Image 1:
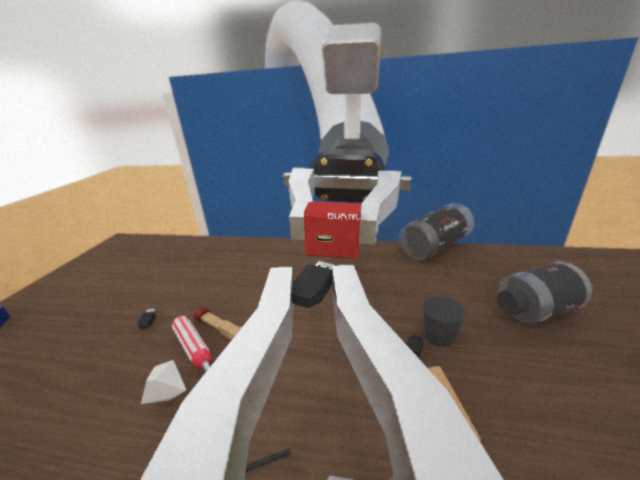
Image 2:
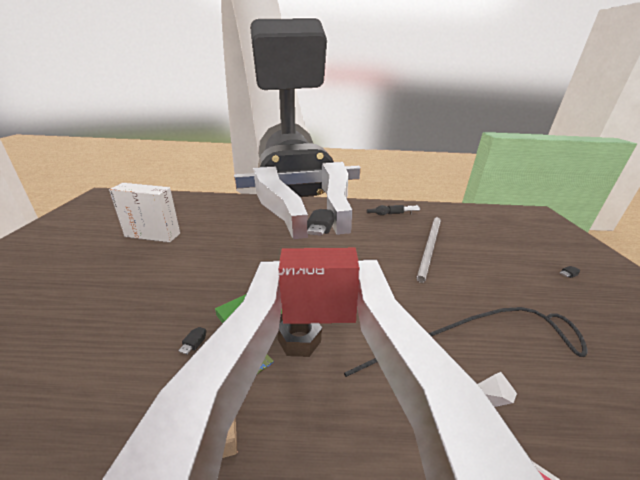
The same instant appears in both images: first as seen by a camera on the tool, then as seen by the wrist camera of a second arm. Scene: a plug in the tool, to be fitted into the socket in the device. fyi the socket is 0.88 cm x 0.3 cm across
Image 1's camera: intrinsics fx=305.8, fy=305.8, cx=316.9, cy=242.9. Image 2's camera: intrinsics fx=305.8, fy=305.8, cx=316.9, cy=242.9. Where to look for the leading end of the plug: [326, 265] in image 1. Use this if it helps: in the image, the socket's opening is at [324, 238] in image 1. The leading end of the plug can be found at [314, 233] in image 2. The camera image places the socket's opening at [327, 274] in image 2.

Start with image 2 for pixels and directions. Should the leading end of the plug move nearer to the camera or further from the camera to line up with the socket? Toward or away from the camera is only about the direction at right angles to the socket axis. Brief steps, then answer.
Image 2: tip at [314, 233], socket at [327, 274]
Image 1: tip at [326, 265], socket at [324, 238]
Let g be the gap along the axis, d the offset away from image 2's camera, and s the offset to the right in image 2
s ≈ -5.3 mm
In image 2 it looks 21.2 mm out along the axis: 0.58 g - 0.81 d - 0.03 s = 21.2
In image 1 it looks 10.9 mm out along the axis: 0.49 g + 0.84 d + 0.22 s = 10.9
Solving: g = 31.0 mm, d = -3.7 mm
Final answer: further

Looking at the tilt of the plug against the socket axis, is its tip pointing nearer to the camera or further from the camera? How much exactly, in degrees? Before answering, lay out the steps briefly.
Tip at [314, 233]
20 mm back along its center line: [323, 216]
If it were straight, that would be at [315, 216]
The difference has a component of 0.3 px further from the camera
At about 1.61 px/mm, that's 0.3 / 1.61 = 0.2 mm
Its tail end leans asin(0.2 / 20) = 1° that way, so its tip points nearer to the camera
Final answer: 1° nearer

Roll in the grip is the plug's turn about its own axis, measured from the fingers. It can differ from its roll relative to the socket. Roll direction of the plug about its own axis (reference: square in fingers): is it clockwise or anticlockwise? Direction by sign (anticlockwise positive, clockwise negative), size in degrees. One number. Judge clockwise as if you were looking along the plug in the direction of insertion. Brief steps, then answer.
Across its tip, its midline runs from [307, 232] to [322, 233]
Square in the fingers, that would run from [307, 232] to [322, 233]
So it's rolled about 0°
Final answer: 0

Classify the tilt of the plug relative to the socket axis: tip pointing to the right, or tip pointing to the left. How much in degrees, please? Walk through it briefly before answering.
Tip at [314, 233]
20 mm back along its center line: [323, 216]
If it were straight, that would be at [315, 216]
The difference has a component of 8.3 px to the right
At about 1.77 px/mm, that's 8.3 / 1.77 = 4.7 mm
Its tail end leans asin(4.7 / 20) = 14° that way, so its tip points to the left
Final answer: 14° left
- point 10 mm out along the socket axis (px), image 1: [321, 247]
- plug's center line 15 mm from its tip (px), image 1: [312, 284]
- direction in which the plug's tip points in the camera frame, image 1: [0.39, -0.46, 0.80]
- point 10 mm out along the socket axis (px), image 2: [326, 261]
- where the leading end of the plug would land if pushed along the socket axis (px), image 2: [314, 267]
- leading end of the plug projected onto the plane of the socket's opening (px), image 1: [334, 232]

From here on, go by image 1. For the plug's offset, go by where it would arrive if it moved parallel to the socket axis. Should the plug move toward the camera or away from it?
away

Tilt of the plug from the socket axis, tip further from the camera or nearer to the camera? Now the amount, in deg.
4° nearer
